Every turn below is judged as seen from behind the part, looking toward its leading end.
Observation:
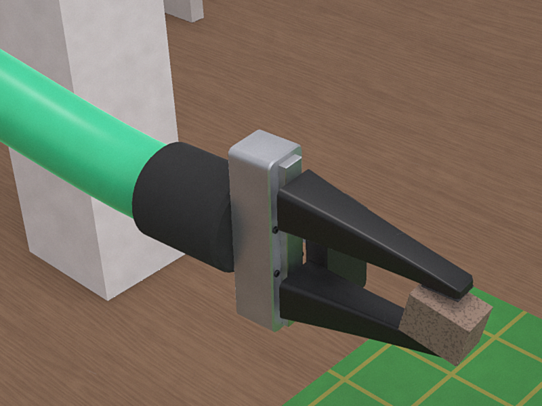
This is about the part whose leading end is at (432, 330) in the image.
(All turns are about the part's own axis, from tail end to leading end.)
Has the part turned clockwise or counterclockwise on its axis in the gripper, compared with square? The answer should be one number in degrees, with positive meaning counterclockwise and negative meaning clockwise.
12
